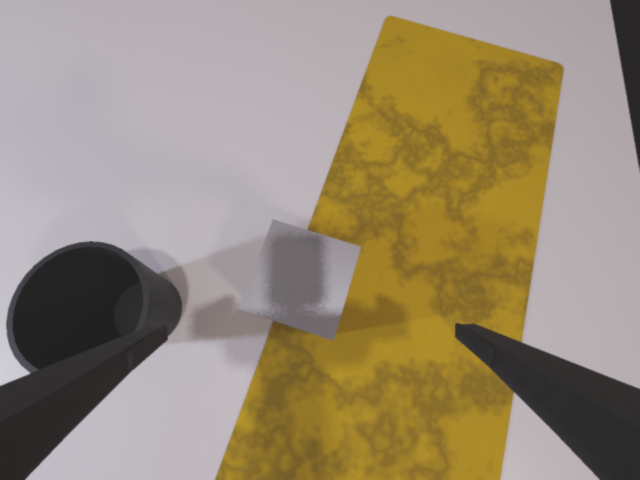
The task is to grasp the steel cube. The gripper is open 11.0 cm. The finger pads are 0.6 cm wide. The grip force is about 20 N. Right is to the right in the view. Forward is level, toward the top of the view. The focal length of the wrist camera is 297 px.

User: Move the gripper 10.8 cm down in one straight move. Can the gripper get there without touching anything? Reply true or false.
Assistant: true

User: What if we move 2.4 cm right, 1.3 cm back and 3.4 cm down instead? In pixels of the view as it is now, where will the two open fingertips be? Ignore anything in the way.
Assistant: (247, 357) and (473, 354)

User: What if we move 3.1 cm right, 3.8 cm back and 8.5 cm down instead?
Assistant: (273, 389) and (447, 387)

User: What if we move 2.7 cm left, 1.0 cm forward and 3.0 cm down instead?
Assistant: (143, 308) and (369, 306)

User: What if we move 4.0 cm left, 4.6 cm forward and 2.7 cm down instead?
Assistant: (125, 234) and (342, 234)

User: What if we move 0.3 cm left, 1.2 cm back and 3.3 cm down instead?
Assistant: (191, 354) and (419, 352)

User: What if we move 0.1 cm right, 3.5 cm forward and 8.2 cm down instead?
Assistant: (233, 272) and (394, 271)

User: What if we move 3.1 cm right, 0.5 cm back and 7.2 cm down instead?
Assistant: (272, 335) and (450, 333)

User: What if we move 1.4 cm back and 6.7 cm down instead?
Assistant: (218, 352) and (405, 350)
